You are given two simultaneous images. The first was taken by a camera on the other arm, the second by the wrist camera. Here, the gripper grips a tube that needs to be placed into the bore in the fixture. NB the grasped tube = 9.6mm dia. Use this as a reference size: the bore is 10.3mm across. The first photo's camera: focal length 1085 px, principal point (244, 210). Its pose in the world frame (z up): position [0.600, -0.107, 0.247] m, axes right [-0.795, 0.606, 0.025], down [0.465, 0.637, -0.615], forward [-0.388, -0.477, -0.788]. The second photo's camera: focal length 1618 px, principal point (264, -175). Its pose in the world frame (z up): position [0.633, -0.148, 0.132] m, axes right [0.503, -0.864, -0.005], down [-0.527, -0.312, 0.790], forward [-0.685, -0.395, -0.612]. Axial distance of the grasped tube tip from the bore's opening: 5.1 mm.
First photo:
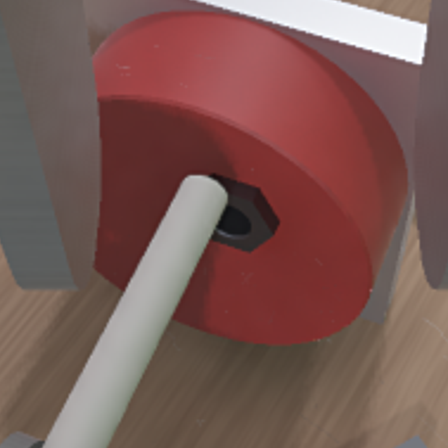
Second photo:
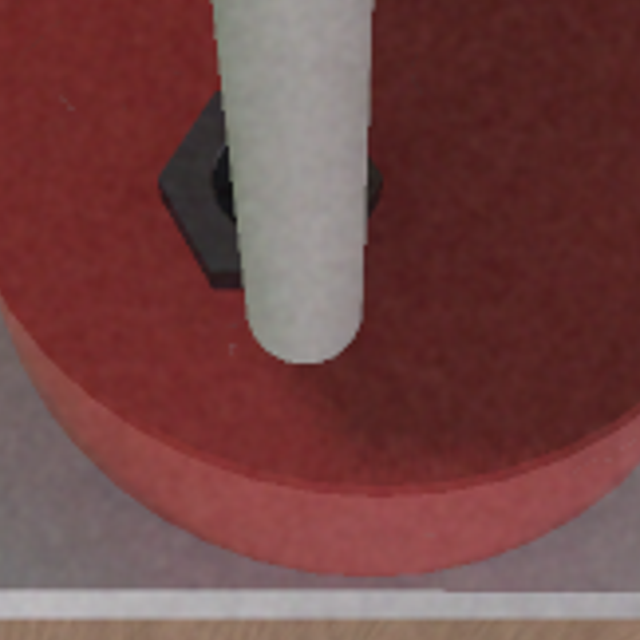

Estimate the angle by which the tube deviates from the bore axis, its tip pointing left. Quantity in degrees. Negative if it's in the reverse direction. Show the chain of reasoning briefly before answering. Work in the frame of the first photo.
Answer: Tip at (205, 191)
50 mm back along its center line: (95, 406)
If it were straight, that would be at (91, 403)
The difference has a component of 5.6 px right
At about 5.9 px/mm, that's 5.6 / 5.9 = 0.9 mm
Its rear end leans asin(0.9 / 50) = 1° that way, so its tip points left
=> 1
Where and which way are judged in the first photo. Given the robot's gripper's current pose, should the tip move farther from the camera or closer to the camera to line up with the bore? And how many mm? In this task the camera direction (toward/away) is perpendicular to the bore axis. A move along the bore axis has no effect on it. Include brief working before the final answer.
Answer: The first photo: tip at (205, 191), bore at (227, 220)
The second photo: tip at (304, 306), bore at (270, 177)
Let g be the gap along the axis, d the offset away from the first photo's camera, and s the offset to the right in the first photo
s ≈ -6.8 mm
In the first photo it looks -3.0 mm out along the axis: 0.82 g + 0.57 d + 0.01 s = -3.0
In the second photo it looks -10.5 mm out along the axis: 0.43 g + 0.86 d + 0.28 s = -10.5
Solving: g = 5.2 mm, d = -12.6 mm
=> 12.6 mm farther
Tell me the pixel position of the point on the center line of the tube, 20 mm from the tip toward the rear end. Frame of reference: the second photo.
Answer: (300, 200)
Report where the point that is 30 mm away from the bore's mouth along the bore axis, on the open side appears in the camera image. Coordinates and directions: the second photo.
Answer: (264, 2)
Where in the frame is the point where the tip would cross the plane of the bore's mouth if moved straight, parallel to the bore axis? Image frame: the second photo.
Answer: (304, 329)
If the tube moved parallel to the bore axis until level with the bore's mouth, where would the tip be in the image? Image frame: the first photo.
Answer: (215, 173)
